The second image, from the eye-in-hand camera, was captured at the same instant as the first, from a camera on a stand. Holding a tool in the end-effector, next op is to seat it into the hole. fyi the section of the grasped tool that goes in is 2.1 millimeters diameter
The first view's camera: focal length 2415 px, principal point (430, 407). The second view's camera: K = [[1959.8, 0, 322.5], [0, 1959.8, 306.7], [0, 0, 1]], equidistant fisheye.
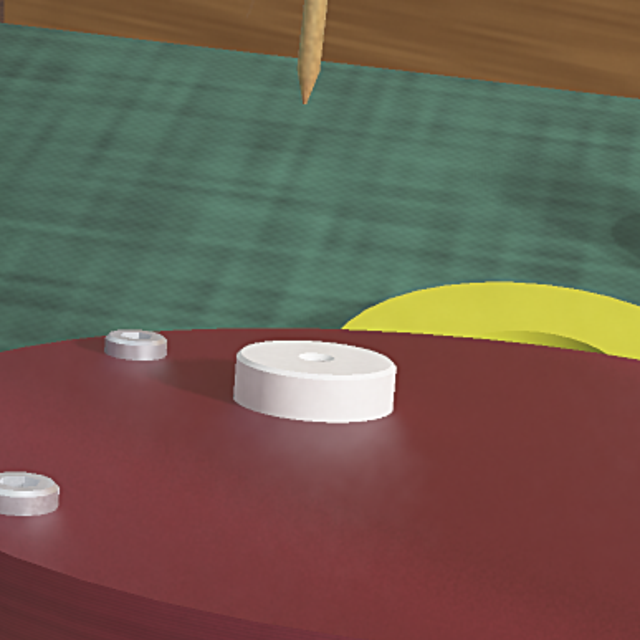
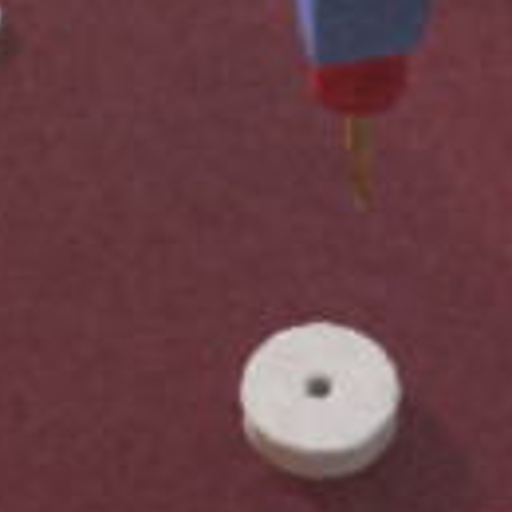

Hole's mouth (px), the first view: (316, 357)
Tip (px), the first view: (304, 104)
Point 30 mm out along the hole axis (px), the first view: (342, 34)
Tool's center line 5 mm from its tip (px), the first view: (310, 48)
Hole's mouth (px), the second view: (320, 386)
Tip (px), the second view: (360, 207)
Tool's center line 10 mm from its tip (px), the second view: (359, 127)
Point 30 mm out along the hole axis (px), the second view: (322, 184)
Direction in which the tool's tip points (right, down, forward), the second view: [0.02, 0.61, 0.79]
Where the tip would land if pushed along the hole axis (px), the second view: (355, 363)
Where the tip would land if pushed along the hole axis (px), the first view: (284, 361)

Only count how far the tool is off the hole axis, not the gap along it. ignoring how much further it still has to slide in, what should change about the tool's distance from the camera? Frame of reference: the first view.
make it farther

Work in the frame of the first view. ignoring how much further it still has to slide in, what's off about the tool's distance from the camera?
it's too close

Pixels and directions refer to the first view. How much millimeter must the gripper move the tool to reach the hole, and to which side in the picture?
2.9 mm to the right

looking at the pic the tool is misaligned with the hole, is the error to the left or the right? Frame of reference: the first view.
to the left

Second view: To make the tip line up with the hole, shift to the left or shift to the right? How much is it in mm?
3.2 mm left

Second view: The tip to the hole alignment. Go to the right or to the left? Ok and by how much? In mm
3.2 mm left
